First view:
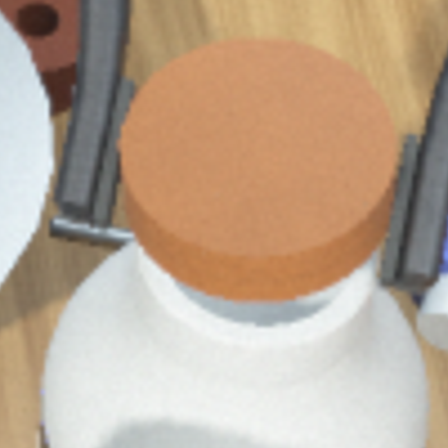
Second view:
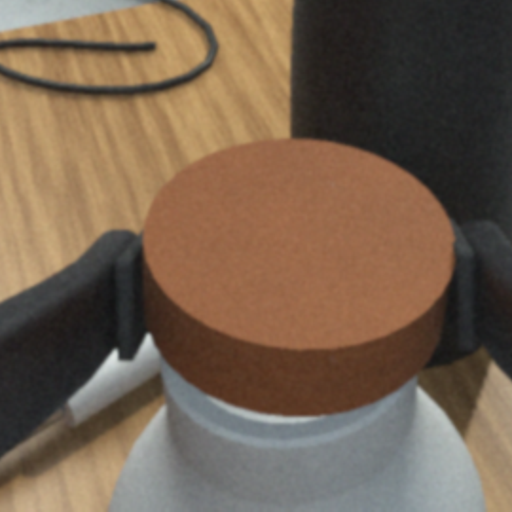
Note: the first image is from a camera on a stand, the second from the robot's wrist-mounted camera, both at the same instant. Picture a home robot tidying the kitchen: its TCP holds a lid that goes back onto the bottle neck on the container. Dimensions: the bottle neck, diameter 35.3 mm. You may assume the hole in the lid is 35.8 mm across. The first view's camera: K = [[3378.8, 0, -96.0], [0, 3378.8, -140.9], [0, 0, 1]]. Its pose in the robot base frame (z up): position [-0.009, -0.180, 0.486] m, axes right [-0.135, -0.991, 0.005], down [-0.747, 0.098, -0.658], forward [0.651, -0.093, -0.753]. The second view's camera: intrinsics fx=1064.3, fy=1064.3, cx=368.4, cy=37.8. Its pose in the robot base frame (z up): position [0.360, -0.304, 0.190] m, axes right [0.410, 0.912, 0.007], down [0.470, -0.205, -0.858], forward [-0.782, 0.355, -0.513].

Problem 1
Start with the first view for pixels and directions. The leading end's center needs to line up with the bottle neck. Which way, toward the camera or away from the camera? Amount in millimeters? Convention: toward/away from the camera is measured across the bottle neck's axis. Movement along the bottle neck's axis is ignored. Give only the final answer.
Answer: Toward, 2.2 mm
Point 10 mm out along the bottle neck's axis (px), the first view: (263, 202)
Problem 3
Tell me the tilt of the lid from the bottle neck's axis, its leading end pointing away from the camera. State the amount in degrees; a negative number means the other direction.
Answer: 0
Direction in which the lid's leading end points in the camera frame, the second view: [-0.10, 0.86, 0.51]
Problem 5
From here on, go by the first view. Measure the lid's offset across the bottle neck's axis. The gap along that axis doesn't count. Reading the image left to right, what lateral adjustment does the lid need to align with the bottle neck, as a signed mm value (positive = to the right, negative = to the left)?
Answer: +0.9 mm
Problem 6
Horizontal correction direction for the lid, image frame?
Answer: right
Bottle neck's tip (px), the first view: (257, 242)
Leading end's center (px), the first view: (258, 192)
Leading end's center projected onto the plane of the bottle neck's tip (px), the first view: (253, 229)
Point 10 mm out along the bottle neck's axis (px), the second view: (287, 281)
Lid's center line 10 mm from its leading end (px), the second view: (300, 238)
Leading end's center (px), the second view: (295, 297)
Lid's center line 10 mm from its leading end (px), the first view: (257, 149)
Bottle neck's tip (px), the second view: (289, 336)
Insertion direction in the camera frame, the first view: [-0.01, 0.66, 0.75]
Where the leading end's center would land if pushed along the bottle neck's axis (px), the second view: (297, 347)
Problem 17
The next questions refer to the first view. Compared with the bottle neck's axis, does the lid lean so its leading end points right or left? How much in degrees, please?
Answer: Right, 6 degrees
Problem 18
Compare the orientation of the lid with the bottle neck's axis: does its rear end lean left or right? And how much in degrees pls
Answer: Left, 6 degrees
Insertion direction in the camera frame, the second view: [-0.01, 0.86, 0.51]
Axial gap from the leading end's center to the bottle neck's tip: 9.2 mm
